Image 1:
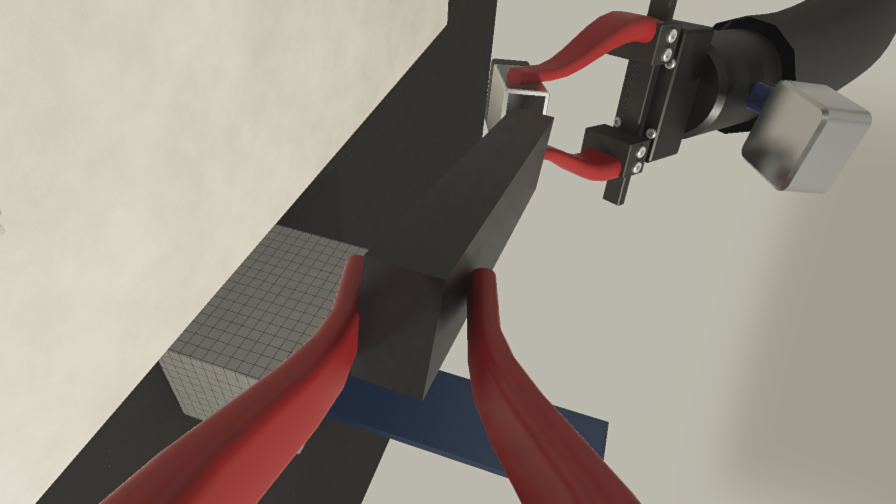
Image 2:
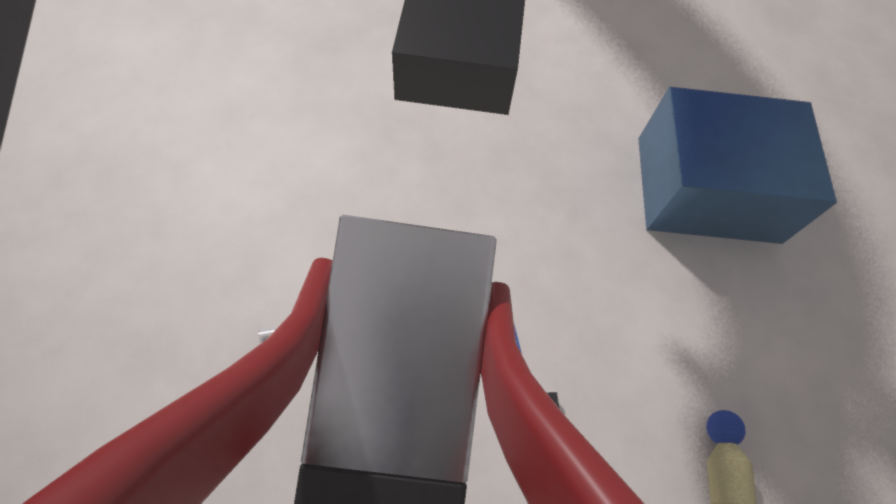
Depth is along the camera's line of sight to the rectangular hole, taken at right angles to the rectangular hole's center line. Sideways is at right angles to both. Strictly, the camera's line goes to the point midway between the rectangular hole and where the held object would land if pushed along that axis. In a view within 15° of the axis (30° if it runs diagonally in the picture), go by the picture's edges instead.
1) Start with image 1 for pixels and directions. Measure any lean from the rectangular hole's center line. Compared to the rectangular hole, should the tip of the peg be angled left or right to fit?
Left.

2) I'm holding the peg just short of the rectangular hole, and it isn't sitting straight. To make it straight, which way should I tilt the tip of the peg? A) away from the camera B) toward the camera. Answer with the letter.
B

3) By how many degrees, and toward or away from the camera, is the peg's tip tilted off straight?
12.0 degrees, away from the camera.

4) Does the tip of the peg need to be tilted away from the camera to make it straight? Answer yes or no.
no

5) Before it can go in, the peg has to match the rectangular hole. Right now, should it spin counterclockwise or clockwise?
counterclockwise

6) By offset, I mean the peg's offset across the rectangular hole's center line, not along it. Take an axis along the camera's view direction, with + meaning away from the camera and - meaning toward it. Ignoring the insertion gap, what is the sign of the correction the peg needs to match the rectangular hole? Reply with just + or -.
+

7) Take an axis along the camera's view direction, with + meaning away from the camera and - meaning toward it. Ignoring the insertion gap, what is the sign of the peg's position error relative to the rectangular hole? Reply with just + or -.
-

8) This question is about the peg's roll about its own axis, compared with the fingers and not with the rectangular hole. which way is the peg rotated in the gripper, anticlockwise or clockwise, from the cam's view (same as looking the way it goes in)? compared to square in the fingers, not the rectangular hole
clockwise

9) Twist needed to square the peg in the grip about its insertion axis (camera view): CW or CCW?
CCW

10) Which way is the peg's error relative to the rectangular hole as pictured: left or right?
Left

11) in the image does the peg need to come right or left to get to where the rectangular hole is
right
